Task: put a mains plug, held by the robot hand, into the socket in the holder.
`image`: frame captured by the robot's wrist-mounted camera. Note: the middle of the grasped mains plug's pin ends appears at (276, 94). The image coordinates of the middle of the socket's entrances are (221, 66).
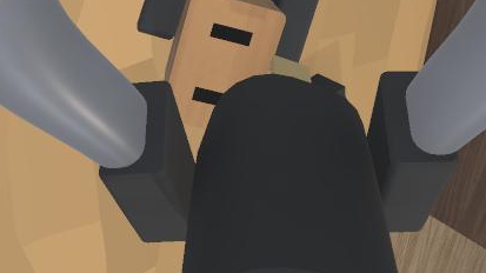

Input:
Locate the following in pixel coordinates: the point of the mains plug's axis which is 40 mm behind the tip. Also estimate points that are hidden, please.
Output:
(282, 256)
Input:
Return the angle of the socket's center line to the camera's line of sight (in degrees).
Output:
14°
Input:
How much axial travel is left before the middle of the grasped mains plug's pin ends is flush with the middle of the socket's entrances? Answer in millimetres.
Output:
Hard to tell when looking along the axis: roughly 10 to 23 mm. A look from the side would help.
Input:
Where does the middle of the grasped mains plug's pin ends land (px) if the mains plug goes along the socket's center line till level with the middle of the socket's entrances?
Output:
(267, 76)
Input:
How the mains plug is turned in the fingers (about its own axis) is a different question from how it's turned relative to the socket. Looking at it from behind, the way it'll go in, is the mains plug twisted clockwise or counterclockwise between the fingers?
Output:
clockwise
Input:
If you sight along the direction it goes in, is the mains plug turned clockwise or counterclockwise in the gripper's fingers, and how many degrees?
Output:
Clockwise, 23 degrees
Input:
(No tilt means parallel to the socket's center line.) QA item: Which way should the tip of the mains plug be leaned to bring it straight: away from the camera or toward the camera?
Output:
The tip should be leaned 10° away from the camera.
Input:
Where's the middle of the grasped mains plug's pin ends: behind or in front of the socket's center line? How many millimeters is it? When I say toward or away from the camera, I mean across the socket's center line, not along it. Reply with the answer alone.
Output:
Behind, 4.9 mm
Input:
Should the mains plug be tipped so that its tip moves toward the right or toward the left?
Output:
Its tip should move toward the left.
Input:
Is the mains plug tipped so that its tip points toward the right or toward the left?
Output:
Its tip points toward the right.
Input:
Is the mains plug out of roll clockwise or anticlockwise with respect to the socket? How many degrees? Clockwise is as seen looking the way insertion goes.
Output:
Clockwise, 2°
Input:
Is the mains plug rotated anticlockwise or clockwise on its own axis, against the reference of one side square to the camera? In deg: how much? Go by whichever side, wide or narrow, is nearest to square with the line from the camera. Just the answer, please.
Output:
Clockwise, 23°
